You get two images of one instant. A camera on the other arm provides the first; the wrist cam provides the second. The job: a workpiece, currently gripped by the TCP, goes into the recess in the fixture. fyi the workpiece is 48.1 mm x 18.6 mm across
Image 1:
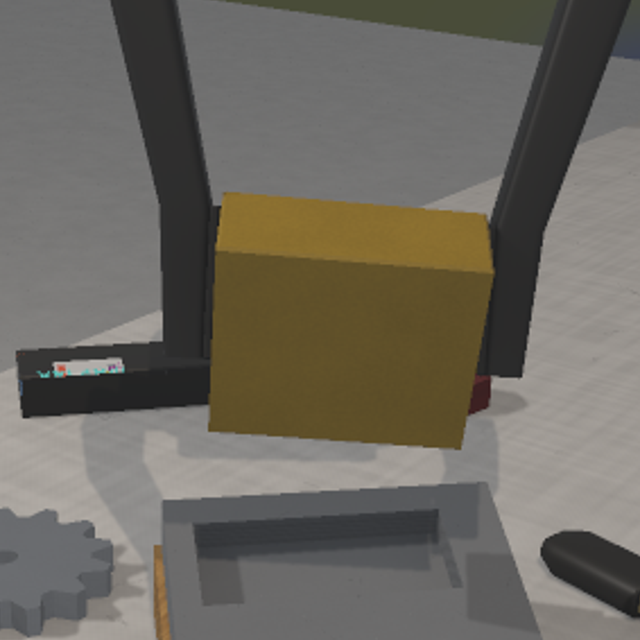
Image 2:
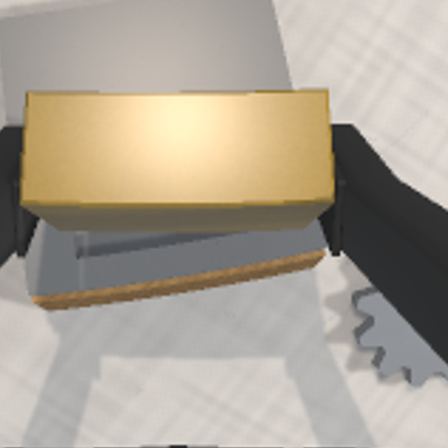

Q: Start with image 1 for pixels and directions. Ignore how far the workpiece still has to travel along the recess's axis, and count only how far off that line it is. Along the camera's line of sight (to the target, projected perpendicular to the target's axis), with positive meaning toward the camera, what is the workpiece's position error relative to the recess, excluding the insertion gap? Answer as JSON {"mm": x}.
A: {"mm": -2.5}

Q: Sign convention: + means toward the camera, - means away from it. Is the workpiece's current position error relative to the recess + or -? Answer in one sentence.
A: The error is -.

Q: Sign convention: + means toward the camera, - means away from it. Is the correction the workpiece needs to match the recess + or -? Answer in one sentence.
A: The correction is +.

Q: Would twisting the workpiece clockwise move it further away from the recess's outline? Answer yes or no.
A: Yes

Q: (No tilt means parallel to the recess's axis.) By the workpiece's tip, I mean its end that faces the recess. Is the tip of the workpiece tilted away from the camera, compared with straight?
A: Yes
